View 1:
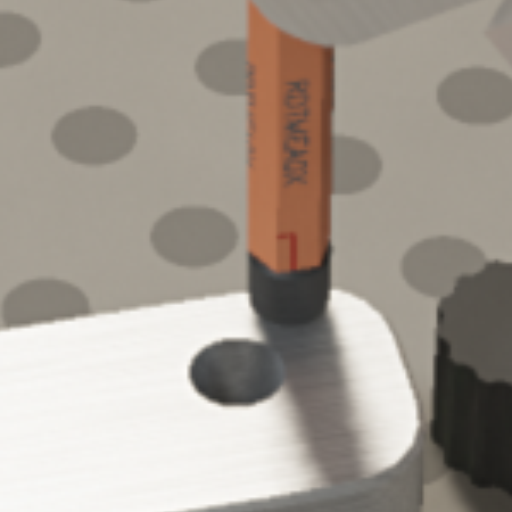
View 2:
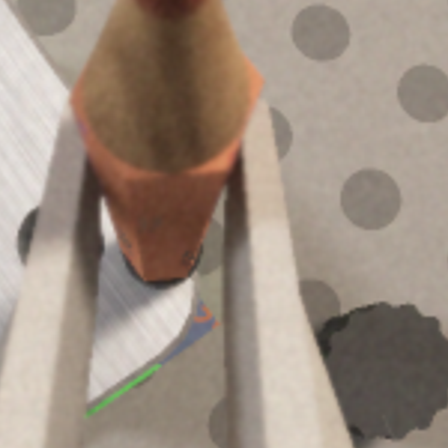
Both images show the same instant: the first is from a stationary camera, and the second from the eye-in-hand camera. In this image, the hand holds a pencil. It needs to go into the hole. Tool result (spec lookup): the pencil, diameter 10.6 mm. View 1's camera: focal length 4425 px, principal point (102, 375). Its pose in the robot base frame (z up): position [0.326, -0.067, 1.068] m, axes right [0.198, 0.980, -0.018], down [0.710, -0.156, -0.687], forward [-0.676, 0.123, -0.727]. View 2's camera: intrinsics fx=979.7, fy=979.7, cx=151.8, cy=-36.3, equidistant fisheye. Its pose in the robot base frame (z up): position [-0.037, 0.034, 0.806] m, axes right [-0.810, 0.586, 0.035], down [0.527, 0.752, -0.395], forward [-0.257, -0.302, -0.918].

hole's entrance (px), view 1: (236, 372)
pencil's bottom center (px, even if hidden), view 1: (288, 299)
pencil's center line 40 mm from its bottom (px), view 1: (291, 74)
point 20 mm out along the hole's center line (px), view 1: (236, 258)
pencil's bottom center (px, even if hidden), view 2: (161, 252)
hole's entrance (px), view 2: (60, 242)
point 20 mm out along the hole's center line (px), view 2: (51, 221)
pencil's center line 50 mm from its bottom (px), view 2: (163, 194)
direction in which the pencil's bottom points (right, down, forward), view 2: [0.01, 0.39, 0.92]
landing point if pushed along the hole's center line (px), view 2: (161, 252)
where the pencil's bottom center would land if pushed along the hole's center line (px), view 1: (288, 301)
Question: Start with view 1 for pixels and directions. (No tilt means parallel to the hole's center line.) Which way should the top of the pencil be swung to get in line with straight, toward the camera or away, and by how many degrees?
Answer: Away from the camera, 2.4°
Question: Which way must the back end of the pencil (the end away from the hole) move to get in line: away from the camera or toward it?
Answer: Away from the camera
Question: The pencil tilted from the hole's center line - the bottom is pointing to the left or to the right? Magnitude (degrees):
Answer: right, 0.3 deg
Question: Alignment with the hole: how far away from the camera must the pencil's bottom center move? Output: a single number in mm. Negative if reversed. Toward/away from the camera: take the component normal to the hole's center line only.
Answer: -12.4
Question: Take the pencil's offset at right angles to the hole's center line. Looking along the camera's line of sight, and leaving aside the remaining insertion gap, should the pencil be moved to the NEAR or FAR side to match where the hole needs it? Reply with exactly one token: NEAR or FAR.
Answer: NEAR
